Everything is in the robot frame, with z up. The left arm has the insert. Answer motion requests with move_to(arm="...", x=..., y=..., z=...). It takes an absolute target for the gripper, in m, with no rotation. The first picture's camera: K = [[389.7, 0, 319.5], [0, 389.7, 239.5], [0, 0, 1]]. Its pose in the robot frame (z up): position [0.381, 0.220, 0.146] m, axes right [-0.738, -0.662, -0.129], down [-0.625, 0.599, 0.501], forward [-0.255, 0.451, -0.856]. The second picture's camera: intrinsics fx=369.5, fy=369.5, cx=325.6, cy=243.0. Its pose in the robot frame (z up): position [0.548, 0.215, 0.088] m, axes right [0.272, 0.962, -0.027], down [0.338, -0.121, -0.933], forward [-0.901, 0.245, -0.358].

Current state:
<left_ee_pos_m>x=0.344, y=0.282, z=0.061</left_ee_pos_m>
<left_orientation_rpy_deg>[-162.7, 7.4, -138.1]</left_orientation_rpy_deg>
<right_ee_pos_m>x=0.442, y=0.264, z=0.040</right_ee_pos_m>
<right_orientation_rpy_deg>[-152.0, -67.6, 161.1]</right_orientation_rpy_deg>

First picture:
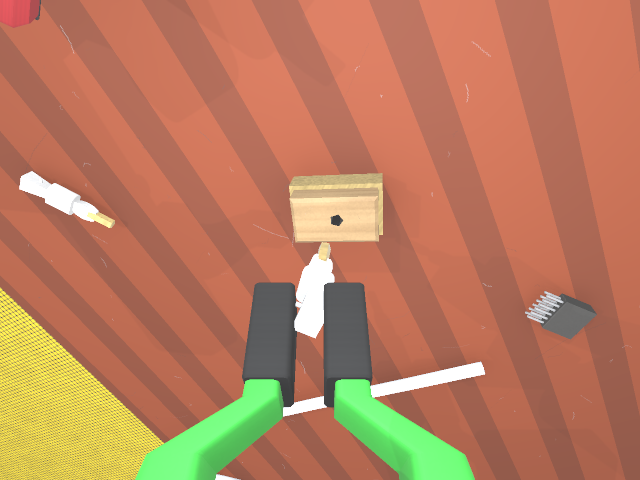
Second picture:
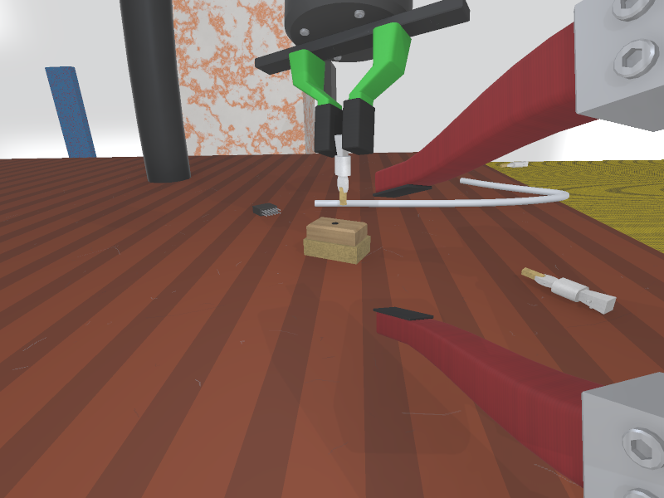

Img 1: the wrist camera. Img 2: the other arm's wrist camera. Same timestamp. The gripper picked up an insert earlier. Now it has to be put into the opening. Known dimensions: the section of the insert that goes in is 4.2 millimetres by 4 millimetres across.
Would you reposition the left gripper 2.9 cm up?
move_to(arm="left", x=0.344, y=0.282, z=0.090)
